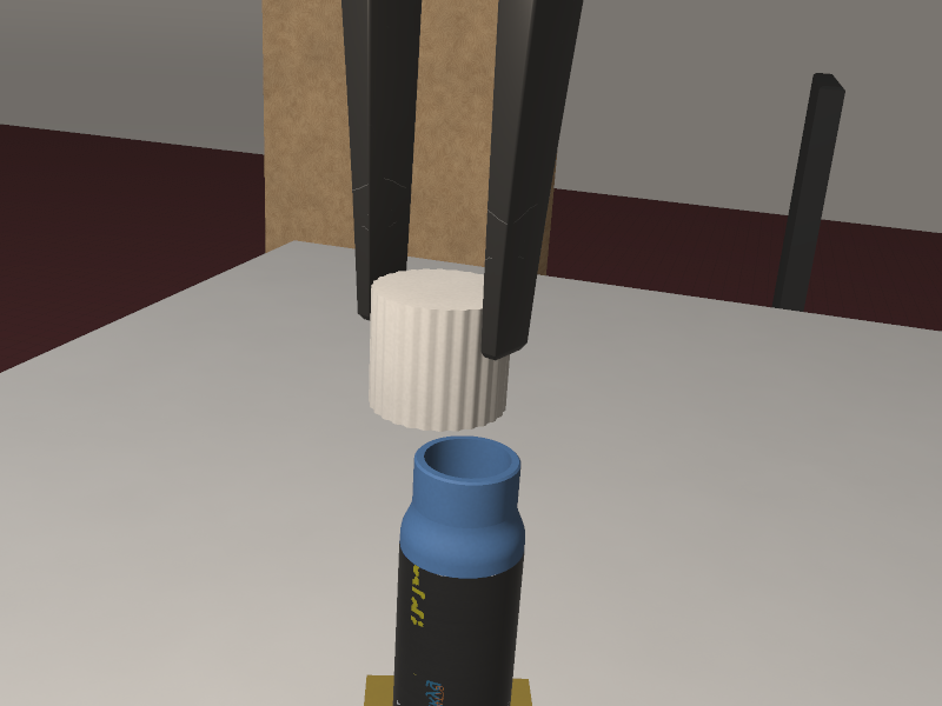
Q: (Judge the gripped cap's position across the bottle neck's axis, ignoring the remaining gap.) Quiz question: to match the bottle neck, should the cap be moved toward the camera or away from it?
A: Away from it
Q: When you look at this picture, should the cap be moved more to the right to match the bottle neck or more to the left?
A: right
